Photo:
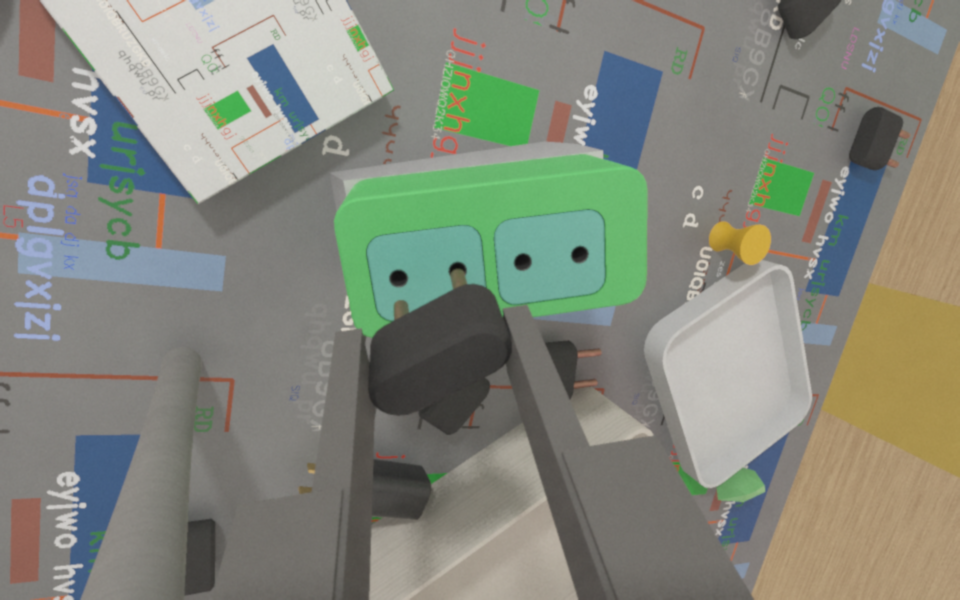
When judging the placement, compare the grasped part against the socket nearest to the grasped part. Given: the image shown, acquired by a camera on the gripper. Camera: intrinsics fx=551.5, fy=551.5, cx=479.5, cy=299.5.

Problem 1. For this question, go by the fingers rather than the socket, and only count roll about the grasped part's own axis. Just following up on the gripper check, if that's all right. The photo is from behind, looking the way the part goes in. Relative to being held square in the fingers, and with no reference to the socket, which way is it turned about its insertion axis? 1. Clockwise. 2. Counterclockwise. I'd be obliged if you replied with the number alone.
2
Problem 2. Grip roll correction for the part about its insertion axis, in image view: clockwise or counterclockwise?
clockwise
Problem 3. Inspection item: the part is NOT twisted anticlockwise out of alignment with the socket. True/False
False
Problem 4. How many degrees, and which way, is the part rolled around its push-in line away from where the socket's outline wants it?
23° counterclockwise.
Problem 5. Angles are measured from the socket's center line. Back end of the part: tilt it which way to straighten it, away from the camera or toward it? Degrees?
Toward the camera, 10°
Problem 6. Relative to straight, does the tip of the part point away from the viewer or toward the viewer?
toward
